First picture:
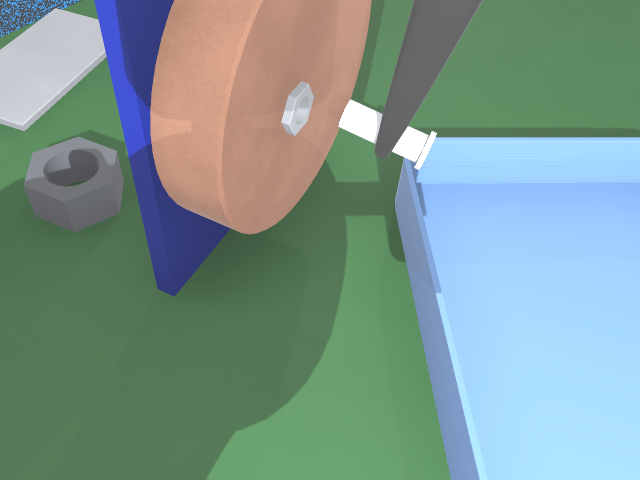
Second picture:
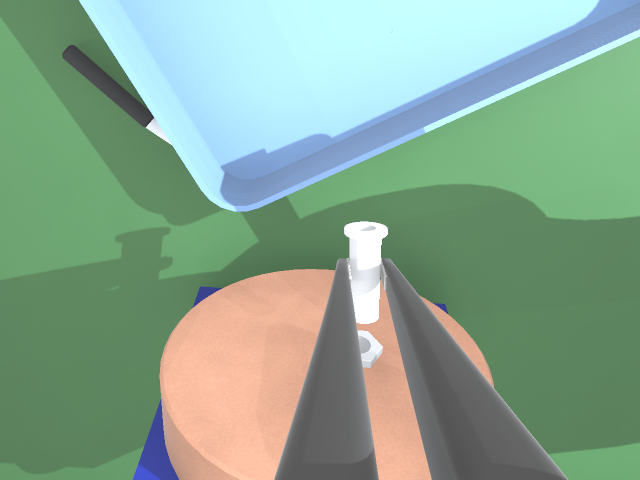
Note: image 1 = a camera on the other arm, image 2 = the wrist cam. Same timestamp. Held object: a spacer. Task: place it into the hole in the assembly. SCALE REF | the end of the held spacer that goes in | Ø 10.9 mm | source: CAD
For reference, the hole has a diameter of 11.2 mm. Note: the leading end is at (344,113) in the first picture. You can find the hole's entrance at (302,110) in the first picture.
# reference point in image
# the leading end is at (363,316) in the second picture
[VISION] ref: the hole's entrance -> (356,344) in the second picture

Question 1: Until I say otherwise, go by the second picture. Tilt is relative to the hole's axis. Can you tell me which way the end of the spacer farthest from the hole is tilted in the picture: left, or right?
Left
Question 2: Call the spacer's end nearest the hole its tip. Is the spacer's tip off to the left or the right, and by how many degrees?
The right, 6.1°
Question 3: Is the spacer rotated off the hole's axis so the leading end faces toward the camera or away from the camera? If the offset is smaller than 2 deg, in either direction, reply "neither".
toward
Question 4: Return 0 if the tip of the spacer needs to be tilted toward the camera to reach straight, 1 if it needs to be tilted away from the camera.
1
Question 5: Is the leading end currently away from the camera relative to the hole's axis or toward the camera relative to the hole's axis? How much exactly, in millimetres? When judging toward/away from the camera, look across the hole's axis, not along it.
toward, 5.8 mm
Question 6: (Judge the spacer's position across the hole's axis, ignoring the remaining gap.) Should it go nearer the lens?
No
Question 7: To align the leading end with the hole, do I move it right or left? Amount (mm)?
left, 1.1 mm
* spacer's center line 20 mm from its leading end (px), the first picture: (394,136)
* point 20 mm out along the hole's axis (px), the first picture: (349,127)
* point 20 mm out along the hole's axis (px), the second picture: (362,301)
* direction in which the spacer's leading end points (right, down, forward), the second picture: [0.00, 0.95, 0.32]
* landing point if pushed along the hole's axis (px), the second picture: (357,354)
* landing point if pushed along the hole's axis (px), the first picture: (302,98)
